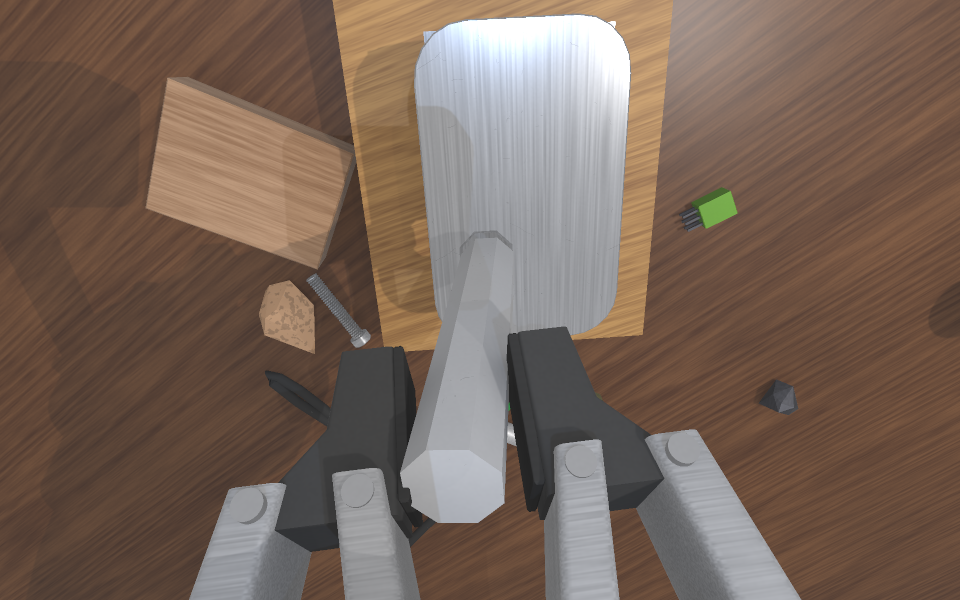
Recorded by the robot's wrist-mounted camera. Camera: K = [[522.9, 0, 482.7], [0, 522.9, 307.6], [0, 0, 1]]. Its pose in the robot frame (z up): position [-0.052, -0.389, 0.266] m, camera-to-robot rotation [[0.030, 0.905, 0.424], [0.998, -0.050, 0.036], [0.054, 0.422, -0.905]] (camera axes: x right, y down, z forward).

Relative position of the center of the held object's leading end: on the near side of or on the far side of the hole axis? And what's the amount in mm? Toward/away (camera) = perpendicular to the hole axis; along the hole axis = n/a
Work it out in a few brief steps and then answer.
Tip at x=488, y=262, hole at x=486, y=256
Gap along the axis ≈ 15.2 mm
Pushed straight in, it lands at x=485, y=245
Its miss has a component of 11.2 px to the near side
Scale that way ≈ 3.08 px/mm
Offset = 11.2 / 3.08 = 3.6 mm
Answer: 3.6 mm to the near side
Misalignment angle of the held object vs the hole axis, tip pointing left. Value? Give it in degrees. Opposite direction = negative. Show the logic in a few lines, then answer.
Tip at x=488, y=262
50 mm back along its center line: x=472, y=363
If it were straight, that would be at x=504, y=350
The difference has a component of 33.7 px left
At about 5.11 px/mm, that's 33.7 / 5.11 = 6.6 mm
Its back end leans asin(6.6 / 50) = 8° that way, so its tip points right
Answer: -8
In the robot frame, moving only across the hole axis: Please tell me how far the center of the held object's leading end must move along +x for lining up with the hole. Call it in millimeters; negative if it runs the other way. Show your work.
Move right ≈ -0.2 mm, along [-0.14, 0.99, 0.00]
Move to the far side ≈ 3.6 mm, along [0.99, 0.14, 0.00]
x: -0.2 × -0.14 + 3.6 × 0.99 = 3.6 mm
Answer: +3.6
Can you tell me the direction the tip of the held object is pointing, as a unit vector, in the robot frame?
[-0.05, 0.13, -0.99]
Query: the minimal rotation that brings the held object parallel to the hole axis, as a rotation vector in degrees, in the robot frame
[-7, -3, 0]
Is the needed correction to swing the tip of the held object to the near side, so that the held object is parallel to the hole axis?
no
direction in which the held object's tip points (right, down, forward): [0.07, -0.47, 0.88]
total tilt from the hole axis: 8°
